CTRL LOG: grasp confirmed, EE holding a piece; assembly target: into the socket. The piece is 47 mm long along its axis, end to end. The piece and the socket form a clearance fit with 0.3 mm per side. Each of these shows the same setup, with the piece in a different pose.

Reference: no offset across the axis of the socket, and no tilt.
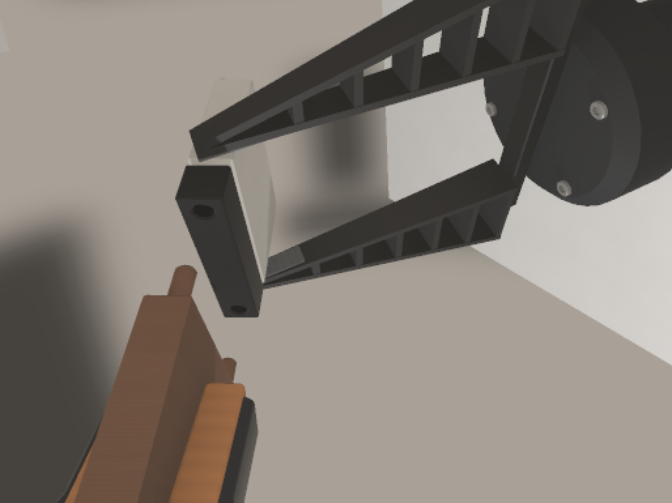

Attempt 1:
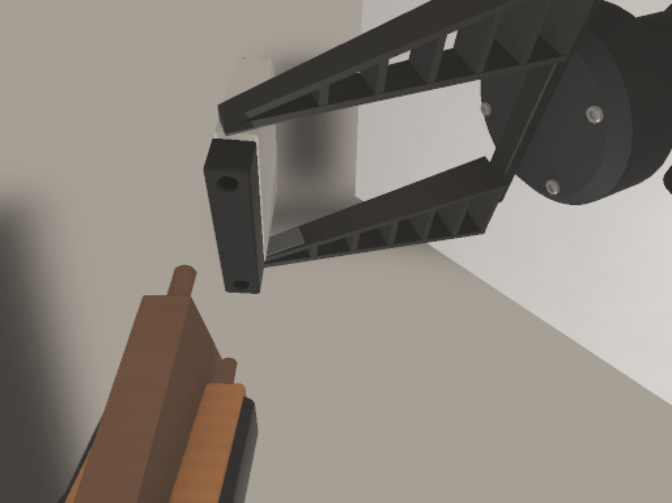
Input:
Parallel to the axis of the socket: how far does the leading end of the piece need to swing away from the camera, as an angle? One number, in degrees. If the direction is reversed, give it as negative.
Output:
0.0

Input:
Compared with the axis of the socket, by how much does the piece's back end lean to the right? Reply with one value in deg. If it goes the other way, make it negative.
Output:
0.0

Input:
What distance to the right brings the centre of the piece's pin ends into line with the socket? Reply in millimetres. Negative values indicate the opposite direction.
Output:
1.5

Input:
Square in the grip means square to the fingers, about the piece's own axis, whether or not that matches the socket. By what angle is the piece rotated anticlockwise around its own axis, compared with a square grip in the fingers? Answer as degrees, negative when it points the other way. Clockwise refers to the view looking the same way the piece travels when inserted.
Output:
0.3

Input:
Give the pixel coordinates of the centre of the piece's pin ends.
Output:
[210, 320]

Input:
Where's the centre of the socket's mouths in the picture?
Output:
[235, 241]
